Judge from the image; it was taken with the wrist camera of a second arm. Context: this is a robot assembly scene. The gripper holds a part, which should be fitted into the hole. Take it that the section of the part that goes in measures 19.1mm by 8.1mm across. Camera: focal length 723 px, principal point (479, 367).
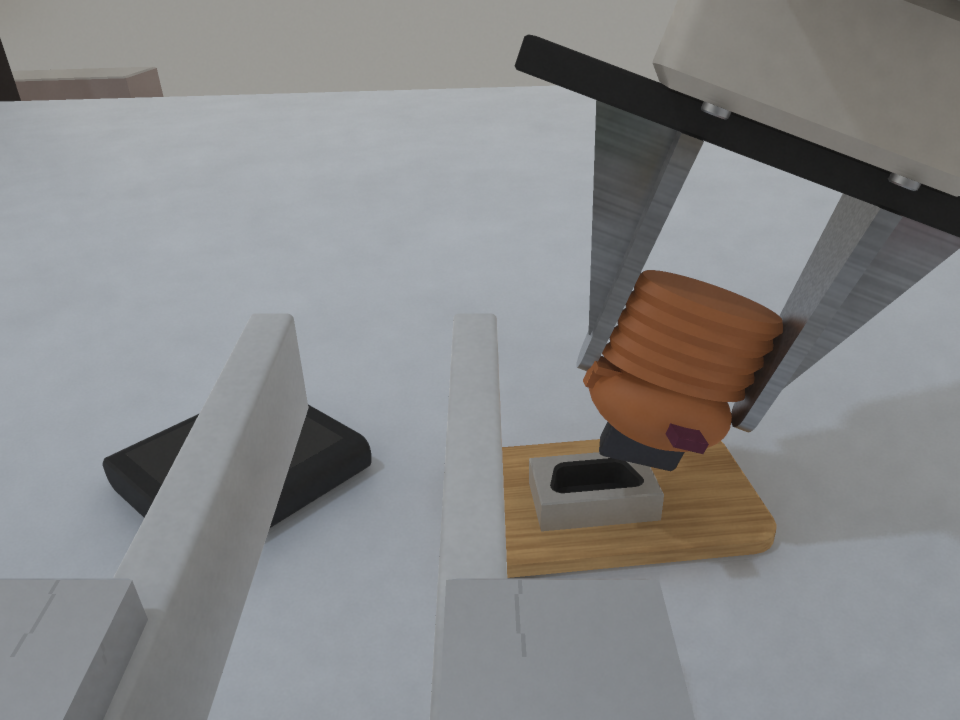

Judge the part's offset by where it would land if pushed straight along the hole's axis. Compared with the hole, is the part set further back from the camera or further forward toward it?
Further forward

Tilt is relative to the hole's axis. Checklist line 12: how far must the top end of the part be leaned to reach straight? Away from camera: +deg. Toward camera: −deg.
-7°

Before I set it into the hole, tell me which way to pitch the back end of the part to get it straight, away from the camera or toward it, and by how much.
Toward the camera by 7°

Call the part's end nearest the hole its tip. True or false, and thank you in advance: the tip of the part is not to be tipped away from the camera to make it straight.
False

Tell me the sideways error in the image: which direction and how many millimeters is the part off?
Right, 8.5 mm

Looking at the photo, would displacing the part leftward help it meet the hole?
Yes

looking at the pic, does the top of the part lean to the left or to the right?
right
